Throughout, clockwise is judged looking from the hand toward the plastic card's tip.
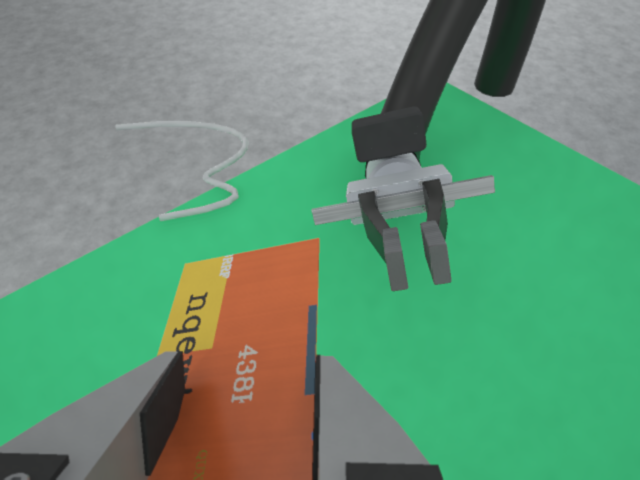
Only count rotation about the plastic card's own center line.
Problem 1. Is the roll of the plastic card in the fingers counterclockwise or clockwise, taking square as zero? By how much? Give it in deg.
18° counterclockwise
